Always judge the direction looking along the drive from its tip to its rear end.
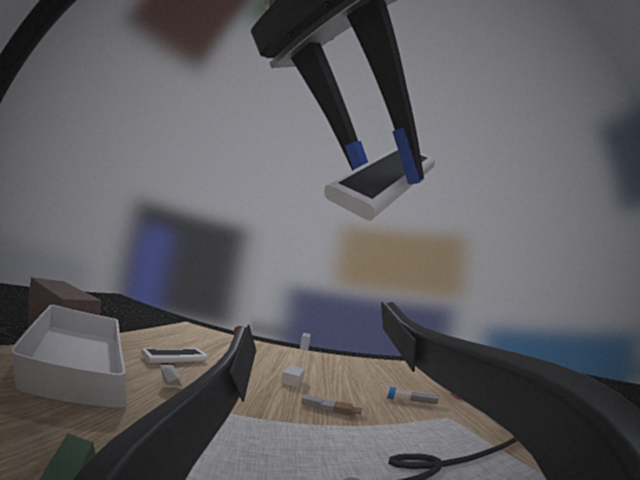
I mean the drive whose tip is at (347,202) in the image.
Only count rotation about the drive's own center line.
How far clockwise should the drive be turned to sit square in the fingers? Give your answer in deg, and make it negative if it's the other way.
-31
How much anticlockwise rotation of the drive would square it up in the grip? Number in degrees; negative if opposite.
+31
